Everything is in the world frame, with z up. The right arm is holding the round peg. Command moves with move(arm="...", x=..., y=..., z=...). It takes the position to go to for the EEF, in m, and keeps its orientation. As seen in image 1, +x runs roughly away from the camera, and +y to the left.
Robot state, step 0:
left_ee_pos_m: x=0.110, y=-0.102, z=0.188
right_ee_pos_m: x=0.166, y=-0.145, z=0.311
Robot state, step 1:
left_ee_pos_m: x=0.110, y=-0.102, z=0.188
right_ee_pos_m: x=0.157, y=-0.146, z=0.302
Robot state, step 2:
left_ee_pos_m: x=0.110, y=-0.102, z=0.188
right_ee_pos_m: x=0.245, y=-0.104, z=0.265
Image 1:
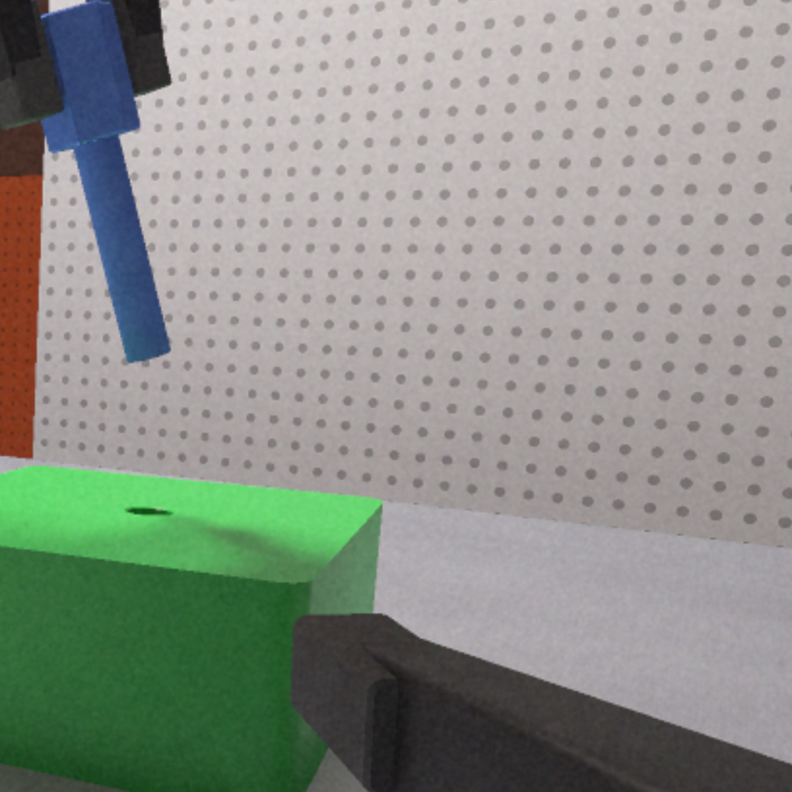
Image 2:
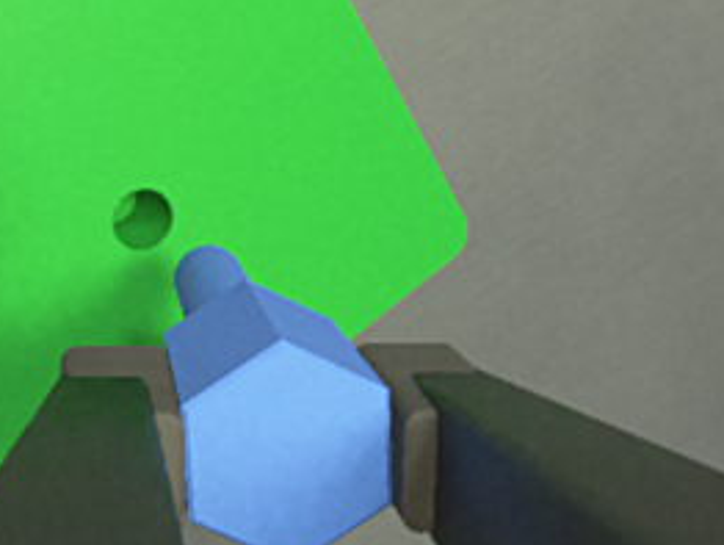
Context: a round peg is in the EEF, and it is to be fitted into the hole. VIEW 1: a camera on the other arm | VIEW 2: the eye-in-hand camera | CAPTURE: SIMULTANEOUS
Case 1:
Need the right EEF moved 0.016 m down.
move(arm="right", x=0.245, y=-0.104, z=0.249)
